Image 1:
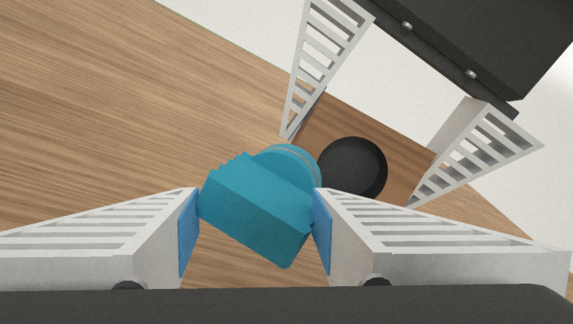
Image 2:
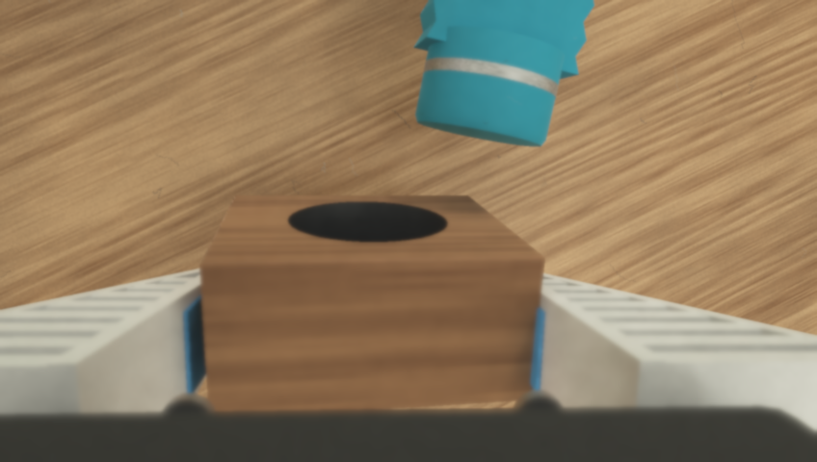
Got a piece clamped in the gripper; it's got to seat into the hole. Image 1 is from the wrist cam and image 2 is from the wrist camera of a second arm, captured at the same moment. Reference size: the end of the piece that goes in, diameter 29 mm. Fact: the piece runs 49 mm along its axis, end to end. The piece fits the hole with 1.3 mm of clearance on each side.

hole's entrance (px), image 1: [351, 172]
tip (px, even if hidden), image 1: [285, 179]
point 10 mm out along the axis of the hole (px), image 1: [355, 177]
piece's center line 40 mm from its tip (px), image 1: [255, 213]
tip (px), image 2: [478, 134]
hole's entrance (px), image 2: [368, 219]
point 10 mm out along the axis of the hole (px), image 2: [369, 169]
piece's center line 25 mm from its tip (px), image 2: [502, 19]
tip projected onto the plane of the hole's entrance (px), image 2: [473, 204]
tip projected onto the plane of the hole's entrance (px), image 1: [285, 170]
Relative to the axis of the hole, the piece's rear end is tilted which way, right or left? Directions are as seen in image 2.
right
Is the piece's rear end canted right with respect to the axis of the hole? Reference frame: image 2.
yes
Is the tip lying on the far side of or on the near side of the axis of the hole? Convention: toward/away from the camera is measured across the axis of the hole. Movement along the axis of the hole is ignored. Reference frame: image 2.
far side
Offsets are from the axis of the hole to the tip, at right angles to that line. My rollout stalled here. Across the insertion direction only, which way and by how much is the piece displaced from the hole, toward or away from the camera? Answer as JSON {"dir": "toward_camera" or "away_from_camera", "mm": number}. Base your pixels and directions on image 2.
{"dir": "away_from_camera", "mm": 18}
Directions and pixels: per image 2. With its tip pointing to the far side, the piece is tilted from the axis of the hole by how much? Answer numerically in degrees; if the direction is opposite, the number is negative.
-10
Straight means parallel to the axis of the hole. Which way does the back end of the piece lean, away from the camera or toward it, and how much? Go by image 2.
Away from the camera, 10 degrees.
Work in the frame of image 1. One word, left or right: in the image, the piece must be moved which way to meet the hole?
right
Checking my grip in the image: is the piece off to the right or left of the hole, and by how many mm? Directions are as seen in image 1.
Left, 28 mm
